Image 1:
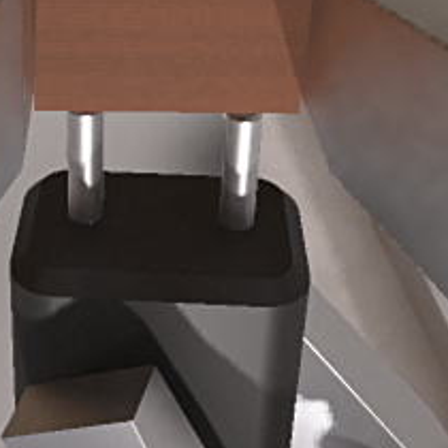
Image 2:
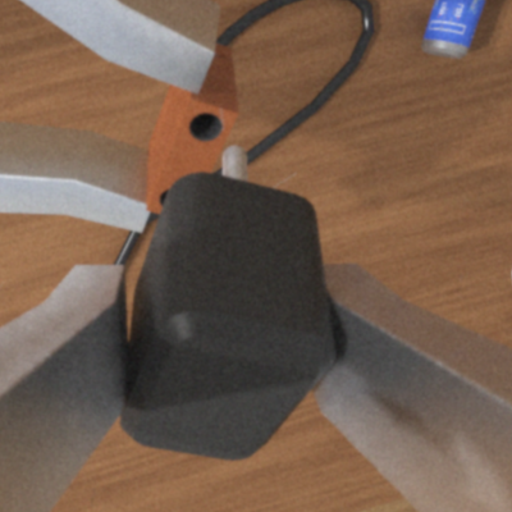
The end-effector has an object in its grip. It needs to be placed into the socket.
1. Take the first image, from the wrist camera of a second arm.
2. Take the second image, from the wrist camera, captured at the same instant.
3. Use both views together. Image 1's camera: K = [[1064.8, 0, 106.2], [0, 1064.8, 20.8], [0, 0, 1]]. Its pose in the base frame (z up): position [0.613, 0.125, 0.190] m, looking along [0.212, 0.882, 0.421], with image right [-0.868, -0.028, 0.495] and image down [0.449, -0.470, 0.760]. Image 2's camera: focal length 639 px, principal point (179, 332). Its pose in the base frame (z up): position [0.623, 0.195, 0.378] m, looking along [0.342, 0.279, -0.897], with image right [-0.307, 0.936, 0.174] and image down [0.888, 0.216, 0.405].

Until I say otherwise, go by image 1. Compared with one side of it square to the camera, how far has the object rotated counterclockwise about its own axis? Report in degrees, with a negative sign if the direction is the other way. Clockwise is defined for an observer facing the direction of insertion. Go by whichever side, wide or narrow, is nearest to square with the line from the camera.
-0.5
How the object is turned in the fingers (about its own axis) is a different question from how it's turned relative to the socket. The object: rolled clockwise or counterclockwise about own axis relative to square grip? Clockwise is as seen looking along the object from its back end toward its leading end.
Clockwise
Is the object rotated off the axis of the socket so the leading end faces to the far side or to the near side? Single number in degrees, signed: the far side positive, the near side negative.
2.9
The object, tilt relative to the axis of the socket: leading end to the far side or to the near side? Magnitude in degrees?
Far side, 2.9 degrees
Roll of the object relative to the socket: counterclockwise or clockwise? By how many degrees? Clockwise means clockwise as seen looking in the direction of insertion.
Counterclockwise, 3.3 degrees
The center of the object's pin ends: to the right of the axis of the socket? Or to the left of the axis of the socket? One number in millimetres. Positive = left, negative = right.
-0.1
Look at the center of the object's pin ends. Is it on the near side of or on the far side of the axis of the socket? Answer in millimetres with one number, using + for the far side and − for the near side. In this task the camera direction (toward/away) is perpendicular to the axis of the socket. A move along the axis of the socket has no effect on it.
5.9
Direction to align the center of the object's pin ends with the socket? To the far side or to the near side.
Near side
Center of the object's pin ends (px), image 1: (164, 106)
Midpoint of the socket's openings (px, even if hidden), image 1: (164, 88)
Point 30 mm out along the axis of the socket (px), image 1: (156, 291)
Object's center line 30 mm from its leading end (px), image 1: (157, 303)
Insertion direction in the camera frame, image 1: [0.01, -0.88, -0.48]
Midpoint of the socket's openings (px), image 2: (189, 165)
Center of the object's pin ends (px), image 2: (218, 192)
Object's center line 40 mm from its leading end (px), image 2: (218, 356)
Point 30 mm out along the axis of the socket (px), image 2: (192, 277)
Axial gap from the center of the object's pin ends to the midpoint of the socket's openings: 6.3 mm
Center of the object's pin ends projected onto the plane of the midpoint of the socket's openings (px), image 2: (217, 171)
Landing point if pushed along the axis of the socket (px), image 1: (166, 61)
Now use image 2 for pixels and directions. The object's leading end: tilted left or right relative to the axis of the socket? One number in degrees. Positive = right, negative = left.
2.6
